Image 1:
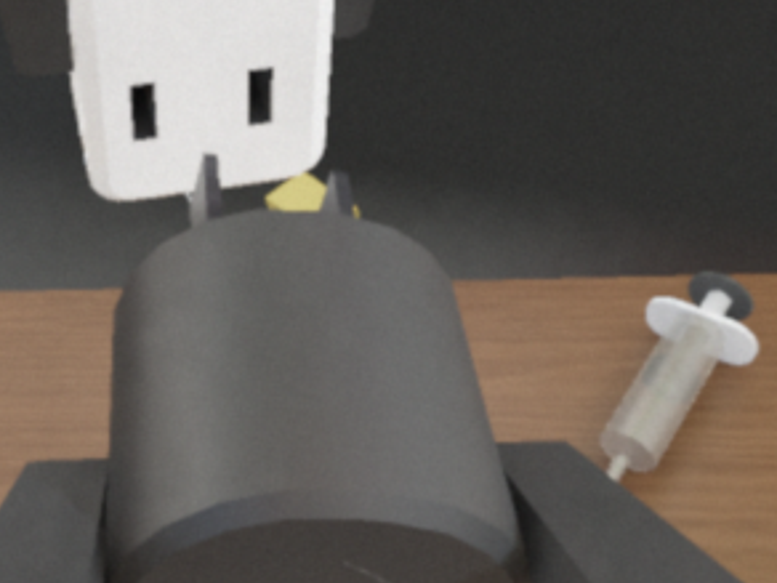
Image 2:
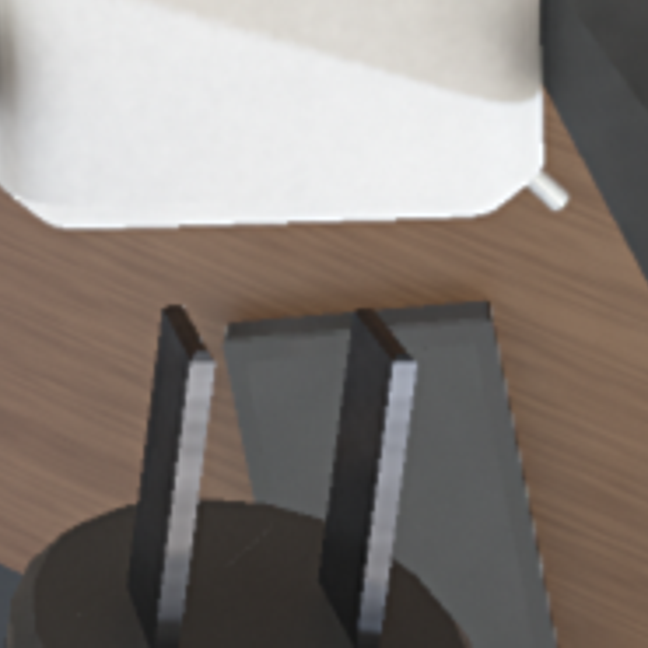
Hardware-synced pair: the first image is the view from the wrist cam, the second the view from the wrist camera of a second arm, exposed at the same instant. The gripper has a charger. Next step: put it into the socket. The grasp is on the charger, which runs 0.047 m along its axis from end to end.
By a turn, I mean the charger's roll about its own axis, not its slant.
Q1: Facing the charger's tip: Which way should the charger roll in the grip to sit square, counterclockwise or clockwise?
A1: Clockwise
